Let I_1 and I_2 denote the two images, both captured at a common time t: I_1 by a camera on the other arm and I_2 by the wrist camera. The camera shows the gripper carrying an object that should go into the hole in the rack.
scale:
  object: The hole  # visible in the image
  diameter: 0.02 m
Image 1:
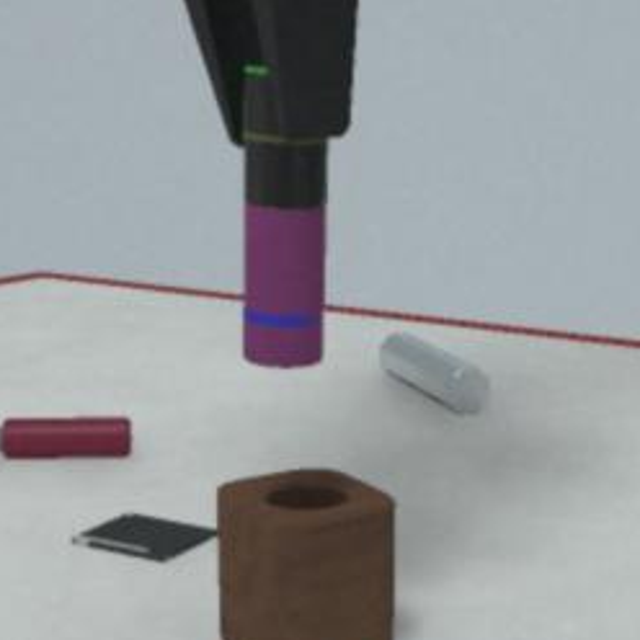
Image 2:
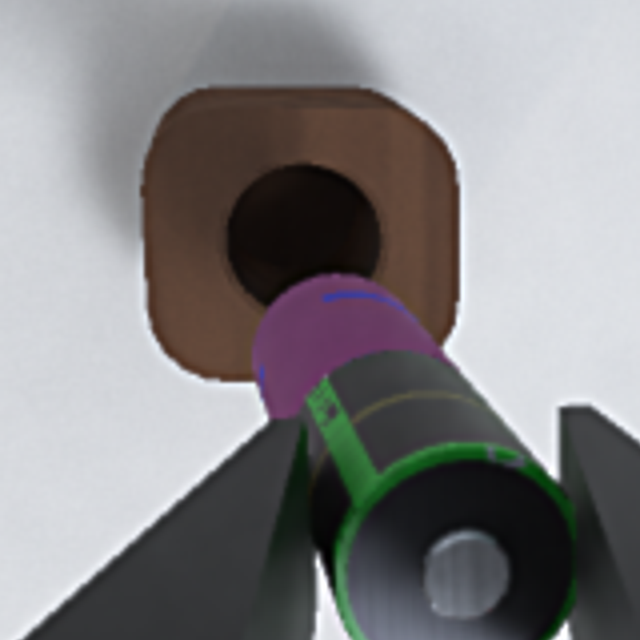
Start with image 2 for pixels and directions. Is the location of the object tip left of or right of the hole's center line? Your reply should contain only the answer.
Right
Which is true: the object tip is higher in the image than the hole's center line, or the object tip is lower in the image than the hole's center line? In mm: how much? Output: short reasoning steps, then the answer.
Tip at (336,356), hole at (304,242)
Gap along the axis ≈ 34.8 mm
Pushed straight in, it lands at (316,294)
Its miss has a component of 52.6 px down in the image
Scale that way ≈ 7.69 px/mm
Offset = 52.6 / 7.69 = 6.8 mm
So: 6.8 mm lower
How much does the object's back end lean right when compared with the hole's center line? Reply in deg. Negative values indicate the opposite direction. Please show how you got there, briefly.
Tip at (336,356)
50 mm back along its center line: (423,503)
If it were straight, that would be at (384,504)
The difference has a component of 38.7 px right
At about 12.64 px/mm, that's 38.7 / 12.64 = 3.1 mm
Its back end leans asin(3.1 / 50) = 4° that way, so its tip points left
So: +4
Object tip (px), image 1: (283,358)
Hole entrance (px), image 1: (307,495)
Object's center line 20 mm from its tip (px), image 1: (284,273)
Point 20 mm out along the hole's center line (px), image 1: (306,415)
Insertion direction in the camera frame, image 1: [-0.03, 0.97, 0.26]
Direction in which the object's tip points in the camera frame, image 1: [-0.06, 0.95, 0.31]
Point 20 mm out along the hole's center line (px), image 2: (314,270)
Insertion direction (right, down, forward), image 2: [-0.22, -0.26, 0.94]
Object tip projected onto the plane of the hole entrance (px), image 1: (284,501)
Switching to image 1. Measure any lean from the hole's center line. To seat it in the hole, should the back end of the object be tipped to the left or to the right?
left
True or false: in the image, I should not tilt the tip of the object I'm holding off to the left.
True
